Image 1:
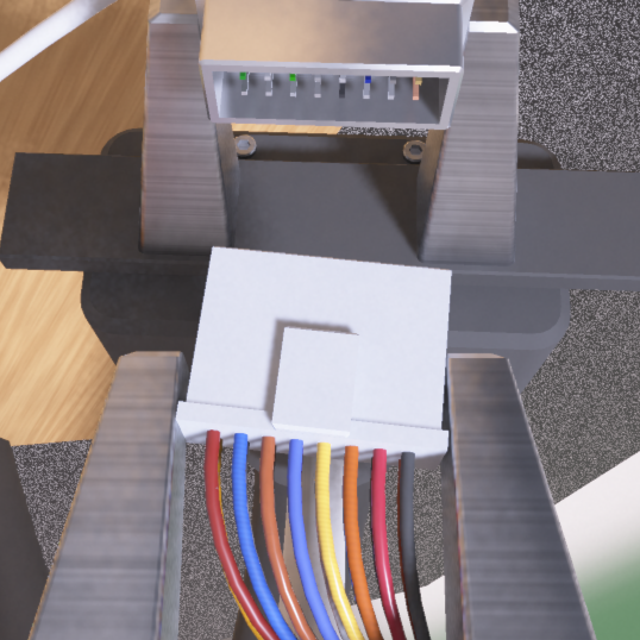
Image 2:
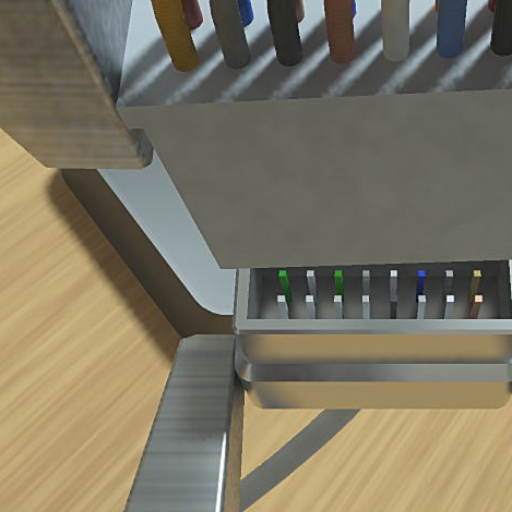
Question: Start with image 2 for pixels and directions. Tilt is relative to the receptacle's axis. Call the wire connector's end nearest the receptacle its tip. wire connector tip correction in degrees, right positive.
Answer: -4
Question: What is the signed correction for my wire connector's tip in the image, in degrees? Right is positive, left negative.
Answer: -4°
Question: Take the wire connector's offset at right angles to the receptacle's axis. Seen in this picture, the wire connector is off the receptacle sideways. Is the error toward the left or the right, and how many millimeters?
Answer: Toward the right, 1 mm
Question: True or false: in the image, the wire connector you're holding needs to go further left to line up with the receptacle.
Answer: True
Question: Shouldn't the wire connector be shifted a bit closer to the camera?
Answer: No
